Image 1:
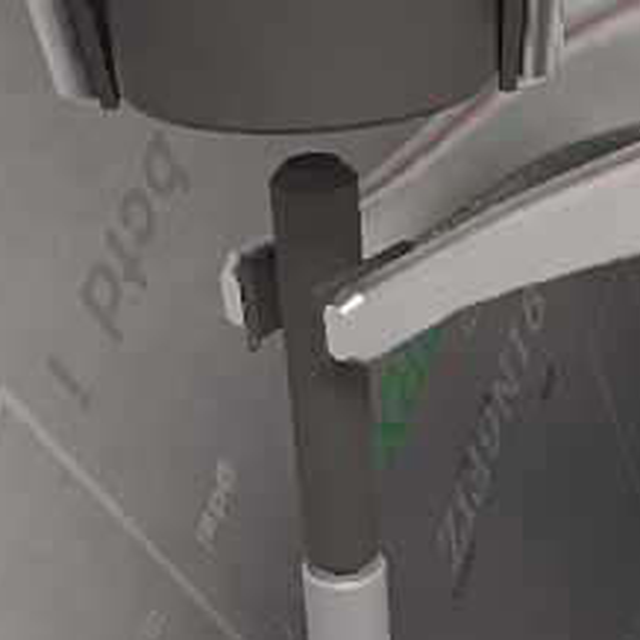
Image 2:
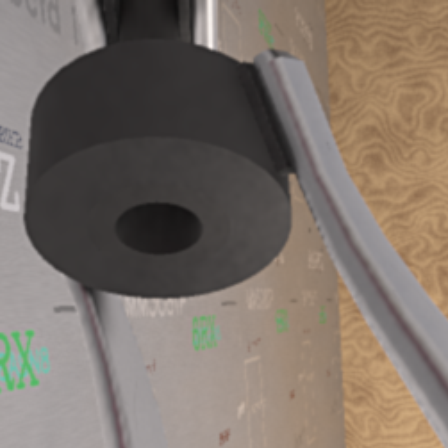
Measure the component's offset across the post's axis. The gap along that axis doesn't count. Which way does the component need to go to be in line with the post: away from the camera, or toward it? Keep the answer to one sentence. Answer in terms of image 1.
It needs to go away from the camera.
